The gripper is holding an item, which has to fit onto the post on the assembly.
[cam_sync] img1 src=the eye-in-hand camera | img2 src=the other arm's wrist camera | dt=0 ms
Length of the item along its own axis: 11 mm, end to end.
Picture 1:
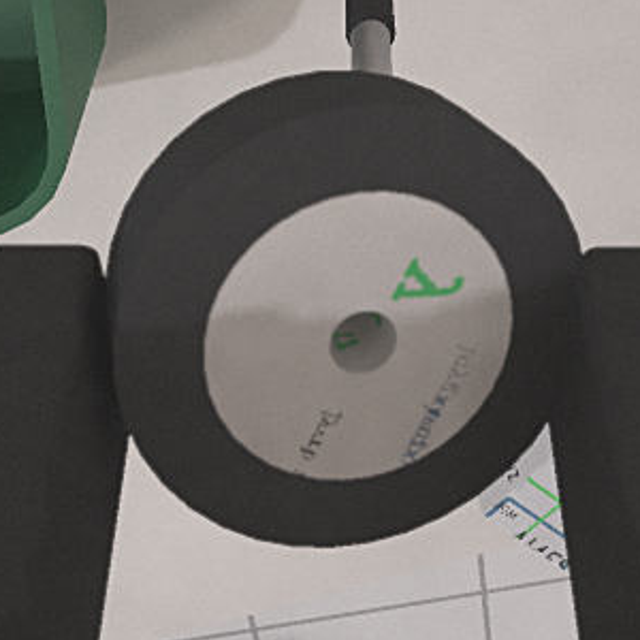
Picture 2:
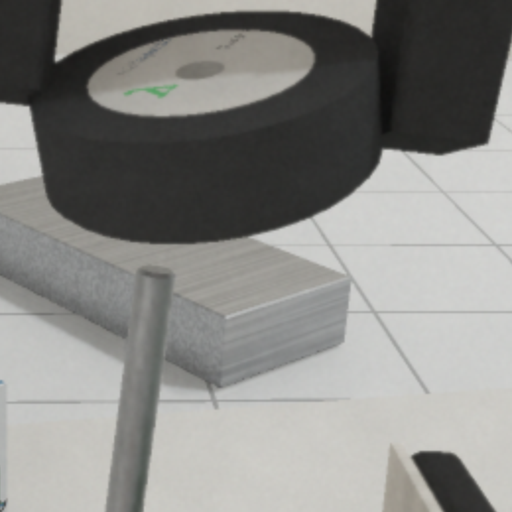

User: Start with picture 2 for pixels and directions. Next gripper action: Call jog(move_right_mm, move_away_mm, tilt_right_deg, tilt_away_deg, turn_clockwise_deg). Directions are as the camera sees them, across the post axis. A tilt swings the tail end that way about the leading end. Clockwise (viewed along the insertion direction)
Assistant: jog(-4.4, -0.2, 14, 16, 0)
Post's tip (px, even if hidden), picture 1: (377, 199)
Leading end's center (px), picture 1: (327, 282)
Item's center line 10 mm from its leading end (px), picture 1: (359, 336)
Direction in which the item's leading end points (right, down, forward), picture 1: [-0.27, -0.36, 0.89]
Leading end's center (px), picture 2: (211, 168)
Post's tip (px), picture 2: (156, 269)
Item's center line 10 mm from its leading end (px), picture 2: (200, 80)
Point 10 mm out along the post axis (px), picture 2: (168, 179)
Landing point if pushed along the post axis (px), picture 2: (196, 274)
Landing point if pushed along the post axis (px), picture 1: (328, 199)
